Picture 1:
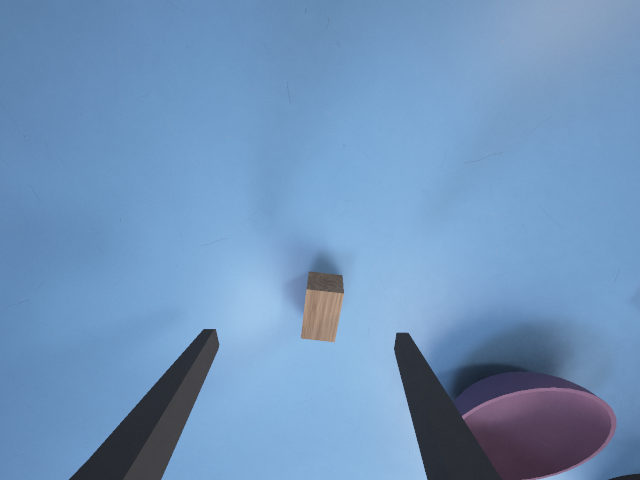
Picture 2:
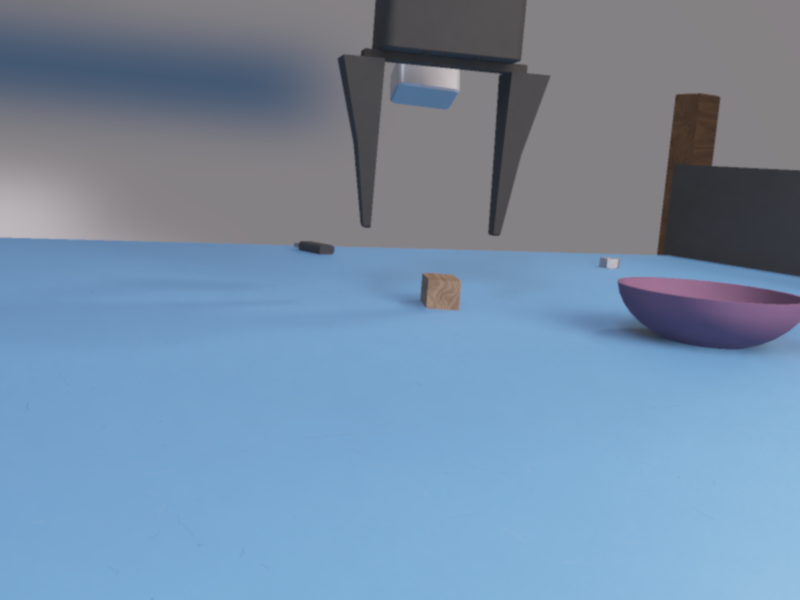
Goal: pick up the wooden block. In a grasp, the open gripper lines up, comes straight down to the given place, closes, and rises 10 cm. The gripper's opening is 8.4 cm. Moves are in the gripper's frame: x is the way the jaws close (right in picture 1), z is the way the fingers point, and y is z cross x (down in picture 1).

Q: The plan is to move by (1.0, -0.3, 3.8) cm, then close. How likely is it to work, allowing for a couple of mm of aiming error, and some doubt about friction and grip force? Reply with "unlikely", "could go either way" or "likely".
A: likely

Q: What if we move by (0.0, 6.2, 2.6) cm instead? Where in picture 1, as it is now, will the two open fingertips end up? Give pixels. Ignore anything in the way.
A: (248, 377) and (375, 380)

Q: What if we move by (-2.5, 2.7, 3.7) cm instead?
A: (208, 323) and (337, 326)

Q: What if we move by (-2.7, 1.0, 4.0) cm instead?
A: (203, 300) and (335, 302)

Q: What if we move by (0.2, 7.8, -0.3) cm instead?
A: (241, 439) and (383, 443)

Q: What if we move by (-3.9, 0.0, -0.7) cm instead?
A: (128, 346) and (311, 350)

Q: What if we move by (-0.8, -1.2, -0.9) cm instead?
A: (185, 332) and (383, 336)

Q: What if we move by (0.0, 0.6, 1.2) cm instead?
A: (228, 328) and (388, 331)

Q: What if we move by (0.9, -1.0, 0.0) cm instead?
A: (233, 320) and (418, 323)
